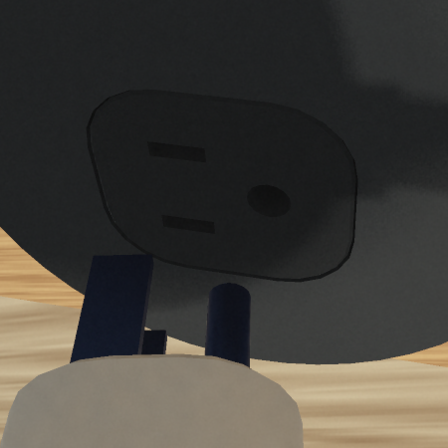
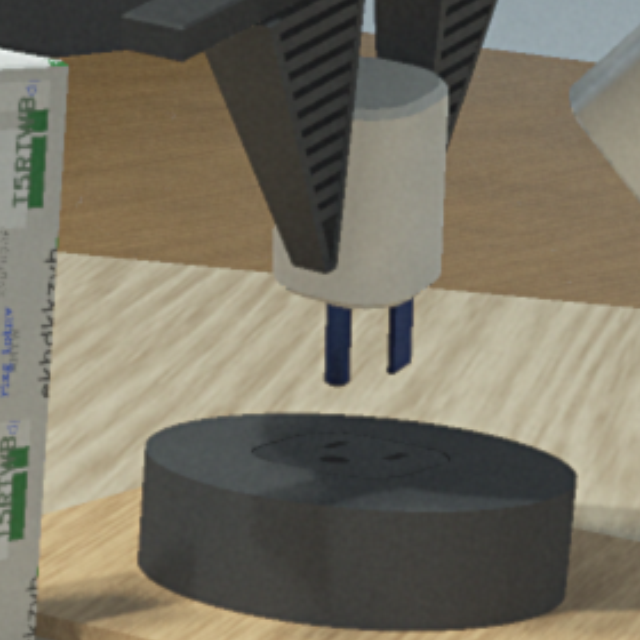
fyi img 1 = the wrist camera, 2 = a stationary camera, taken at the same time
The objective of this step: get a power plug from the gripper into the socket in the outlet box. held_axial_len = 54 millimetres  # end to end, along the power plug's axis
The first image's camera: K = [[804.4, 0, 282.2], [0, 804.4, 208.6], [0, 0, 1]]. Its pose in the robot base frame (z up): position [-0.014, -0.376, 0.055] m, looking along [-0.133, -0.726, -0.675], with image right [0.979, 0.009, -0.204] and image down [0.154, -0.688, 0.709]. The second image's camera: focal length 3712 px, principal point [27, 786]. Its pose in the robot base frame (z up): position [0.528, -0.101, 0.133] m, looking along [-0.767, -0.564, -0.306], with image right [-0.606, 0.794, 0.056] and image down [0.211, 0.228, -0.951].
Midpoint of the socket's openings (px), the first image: [222, 195]
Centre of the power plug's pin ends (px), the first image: [177, 295]
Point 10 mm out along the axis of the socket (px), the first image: [200, 255]
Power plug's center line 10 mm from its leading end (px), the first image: [170, 367]
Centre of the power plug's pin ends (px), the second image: [354, 371]
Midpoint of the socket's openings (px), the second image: [351, 454]
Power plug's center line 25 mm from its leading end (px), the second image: [357, 241]
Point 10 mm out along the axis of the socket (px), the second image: [355, 400]
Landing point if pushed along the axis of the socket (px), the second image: [347, 452]
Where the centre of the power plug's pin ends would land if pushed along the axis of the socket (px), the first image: [212, 203]
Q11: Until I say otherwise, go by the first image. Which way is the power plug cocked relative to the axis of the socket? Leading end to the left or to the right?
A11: Left
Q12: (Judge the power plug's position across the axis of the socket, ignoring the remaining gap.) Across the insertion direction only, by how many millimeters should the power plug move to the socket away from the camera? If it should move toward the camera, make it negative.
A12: -2.1 mm
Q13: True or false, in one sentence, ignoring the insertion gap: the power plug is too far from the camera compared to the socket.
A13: True, it is too far from the camera.
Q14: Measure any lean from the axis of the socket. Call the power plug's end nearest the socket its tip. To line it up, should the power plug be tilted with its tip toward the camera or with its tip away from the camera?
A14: Tilt it 8° with its tip toward the camera.
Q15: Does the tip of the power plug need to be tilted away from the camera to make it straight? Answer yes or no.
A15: no
